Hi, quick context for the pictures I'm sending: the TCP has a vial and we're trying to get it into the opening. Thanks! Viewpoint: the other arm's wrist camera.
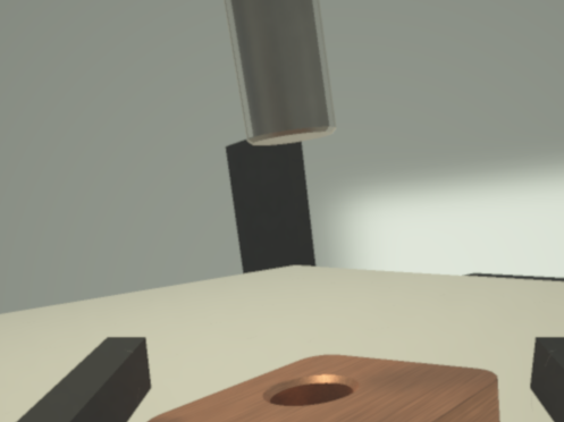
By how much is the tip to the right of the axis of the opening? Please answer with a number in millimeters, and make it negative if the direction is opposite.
3
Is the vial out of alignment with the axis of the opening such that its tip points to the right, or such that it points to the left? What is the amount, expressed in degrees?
2° right
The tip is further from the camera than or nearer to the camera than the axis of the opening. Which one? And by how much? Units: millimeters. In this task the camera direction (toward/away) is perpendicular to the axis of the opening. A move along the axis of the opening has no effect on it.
2 mm nearer
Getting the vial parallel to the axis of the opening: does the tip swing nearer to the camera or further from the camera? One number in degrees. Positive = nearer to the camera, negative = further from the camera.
1
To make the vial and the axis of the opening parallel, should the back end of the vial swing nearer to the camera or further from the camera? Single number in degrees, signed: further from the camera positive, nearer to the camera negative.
1
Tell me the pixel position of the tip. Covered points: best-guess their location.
[292, 138]
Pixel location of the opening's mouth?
[311, 389]
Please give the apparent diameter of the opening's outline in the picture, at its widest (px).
84
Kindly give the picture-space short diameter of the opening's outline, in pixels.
25
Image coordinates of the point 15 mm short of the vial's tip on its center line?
[283, 75]
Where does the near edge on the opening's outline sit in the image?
[312, 402]
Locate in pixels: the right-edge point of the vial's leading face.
[332, 133]
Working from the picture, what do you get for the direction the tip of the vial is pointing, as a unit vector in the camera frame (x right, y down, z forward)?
[0.14, 0.97, 0.22]
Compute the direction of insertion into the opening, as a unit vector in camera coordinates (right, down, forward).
[0.11, 0.97, 0.21]
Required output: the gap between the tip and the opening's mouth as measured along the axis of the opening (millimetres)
66
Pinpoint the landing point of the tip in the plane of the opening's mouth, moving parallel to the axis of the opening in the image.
[322, 389]
